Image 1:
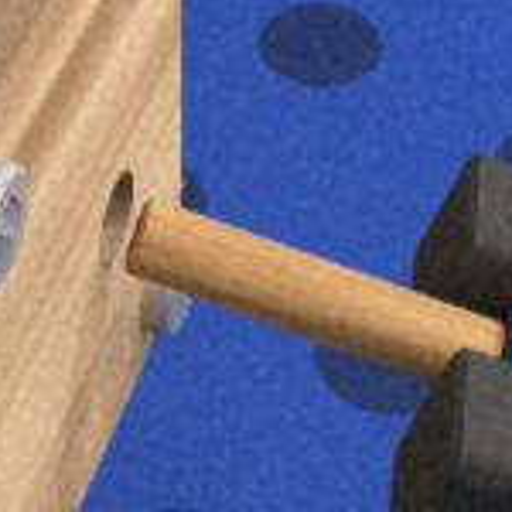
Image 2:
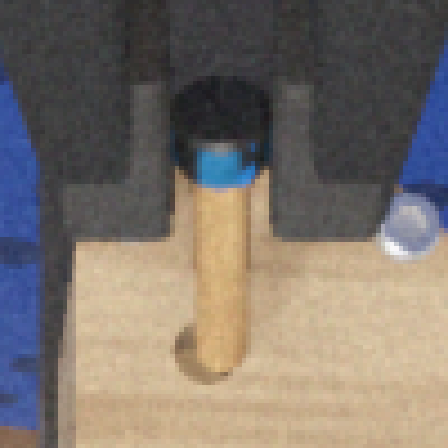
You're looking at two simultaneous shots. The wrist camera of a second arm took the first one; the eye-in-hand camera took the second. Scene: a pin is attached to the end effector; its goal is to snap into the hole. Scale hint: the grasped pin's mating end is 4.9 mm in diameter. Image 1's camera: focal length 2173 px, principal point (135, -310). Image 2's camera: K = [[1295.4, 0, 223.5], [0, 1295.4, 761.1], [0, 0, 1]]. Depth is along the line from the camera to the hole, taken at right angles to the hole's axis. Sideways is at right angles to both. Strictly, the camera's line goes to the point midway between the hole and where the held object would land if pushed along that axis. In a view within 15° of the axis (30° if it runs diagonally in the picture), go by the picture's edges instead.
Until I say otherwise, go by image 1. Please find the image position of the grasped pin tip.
(135, 234)

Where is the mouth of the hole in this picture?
(116, 218)

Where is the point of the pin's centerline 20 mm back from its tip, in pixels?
(432, 340)

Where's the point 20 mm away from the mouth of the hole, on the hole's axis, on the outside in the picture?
(422, 300)

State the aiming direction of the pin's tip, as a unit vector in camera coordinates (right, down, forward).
[-0.94, -0.34, -0.02]

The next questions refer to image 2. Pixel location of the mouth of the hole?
(205, 352)

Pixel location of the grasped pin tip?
(221, 351)

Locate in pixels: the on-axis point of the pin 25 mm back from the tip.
(221, 143)

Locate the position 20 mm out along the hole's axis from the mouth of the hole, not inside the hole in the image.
(245, 264)

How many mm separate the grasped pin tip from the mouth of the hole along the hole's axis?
2 mm

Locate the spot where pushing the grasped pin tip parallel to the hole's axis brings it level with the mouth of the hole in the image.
(218, 358)

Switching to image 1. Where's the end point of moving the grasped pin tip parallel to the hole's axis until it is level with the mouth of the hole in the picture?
(109, 226)

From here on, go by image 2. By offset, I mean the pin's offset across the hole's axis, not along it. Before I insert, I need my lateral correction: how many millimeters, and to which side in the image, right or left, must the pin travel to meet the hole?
1 mm, left

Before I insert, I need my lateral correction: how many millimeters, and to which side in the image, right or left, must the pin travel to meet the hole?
1 mm, left

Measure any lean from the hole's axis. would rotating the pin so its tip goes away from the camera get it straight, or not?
yes

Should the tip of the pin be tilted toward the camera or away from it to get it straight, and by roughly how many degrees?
Away from the camera, 12.6°

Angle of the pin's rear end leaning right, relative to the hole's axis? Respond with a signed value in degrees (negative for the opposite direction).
-16.2

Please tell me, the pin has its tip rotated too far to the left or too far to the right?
Too far to the right.
